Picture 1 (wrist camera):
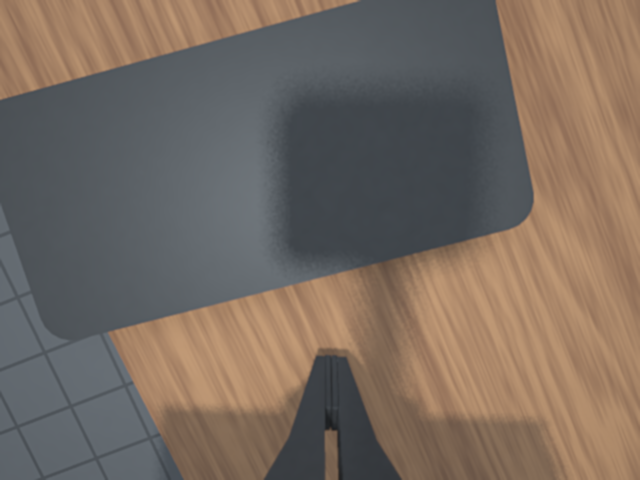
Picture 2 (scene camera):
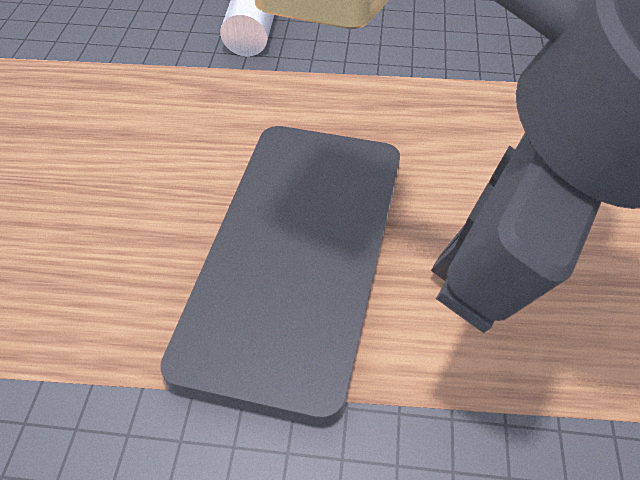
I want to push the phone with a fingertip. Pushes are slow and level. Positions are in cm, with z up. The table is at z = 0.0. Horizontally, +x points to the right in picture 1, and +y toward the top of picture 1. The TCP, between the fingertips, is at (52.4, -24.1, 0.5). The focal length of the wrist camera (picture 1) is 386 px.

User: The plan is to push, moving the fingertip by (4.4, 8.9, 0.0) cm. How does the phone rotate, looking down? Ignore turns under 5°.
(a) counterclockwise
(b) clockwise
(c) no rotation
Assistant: a

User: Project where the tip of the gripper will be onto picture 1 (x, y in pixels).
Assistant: (468, 96)

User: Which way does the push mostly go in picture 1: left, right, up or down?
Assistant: up

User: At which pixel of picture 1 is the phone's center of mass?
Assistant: (260, 167)

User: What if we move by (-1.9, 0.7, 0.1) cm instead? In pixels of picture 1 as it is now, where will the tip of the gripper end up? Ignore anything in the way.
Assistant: (272, 346)

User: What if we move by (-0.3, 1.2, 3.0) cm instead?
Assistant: (322, 371)

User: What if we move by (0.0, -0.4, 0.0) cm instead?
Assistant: (330, 376)
